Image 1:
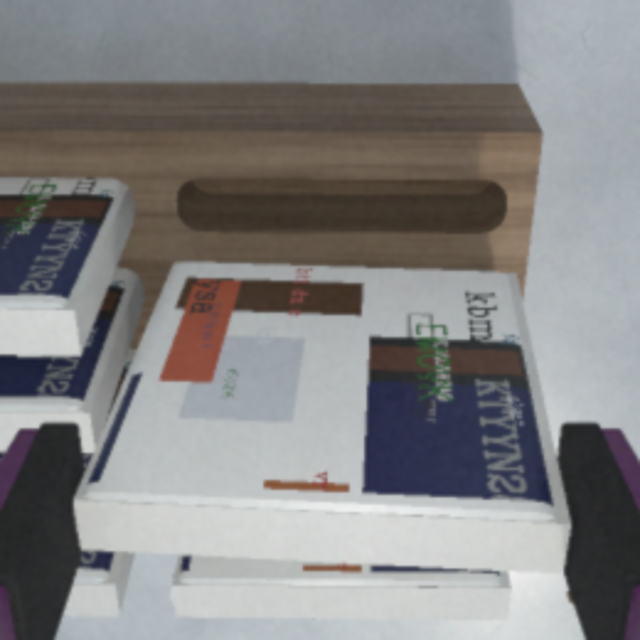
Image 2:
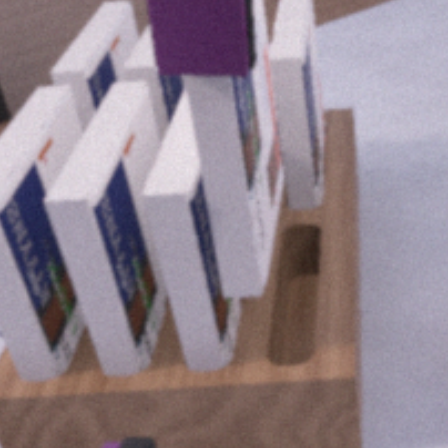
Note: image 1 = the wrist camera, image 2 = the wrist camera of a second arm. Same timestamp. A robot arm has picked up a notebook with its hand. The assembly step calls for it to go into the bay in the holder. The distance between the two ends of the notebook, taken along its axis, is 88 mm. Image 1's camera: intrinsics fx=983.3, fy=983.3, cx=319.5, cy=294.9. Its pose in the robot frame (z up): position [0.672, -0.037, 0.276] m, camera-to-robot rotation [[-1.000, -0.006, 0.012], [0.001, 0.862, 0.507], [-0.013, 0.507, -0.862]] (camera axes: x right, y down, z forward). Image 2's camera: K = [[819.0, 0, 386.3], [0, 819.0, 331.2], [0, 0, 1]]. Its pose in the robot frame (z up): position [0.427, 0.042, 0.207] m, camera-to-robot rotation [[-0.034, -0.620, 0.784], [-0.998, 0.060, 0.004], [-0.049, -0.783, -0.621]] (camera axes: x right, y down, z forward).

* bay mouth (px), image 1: (341, 206)
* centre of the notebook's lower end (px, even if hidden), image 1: (341, 287)
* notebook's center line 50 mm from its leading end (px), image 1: (328, 406)
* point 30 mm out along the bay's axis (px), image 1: (342, 260)
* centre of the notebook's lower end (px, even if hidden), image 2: (256, 229)
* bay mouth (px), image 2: (296, 286)
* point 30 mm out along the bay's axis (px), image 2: (286, 214)
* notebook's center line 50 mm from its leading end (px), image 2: (235, 84)
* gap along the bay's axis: 0.0247 m
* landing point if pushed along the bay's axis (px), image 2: (267, 288)
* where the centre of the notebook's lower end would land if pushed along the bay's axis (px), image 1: (340, 242)

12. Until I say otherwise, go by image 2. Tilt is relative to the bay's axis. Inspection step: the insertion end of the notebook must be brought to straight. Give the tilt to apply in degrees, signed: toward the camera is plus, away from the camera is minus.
-3°

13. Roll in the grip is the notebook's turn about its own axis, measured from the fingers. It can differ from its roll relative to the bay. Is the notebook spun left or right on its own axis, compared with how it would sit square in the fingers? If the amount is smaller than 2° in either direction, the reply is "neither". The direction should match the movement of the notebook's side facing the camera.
neither

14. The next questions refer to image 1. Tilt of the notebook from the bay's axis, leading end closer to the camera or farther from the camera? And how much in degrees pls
farther, 1°
